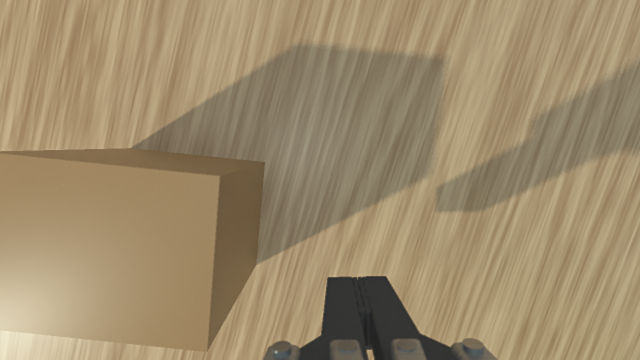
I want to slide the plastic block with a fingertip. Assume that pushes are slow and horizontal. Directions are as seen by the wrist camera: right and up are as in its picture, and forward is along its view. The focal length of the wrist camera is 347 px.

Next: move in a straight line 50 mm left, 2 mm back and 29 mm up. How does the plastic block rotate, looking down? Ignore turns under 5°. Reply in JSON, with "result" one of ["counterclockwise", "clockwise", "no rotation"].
{"result": "counterclockwise"}
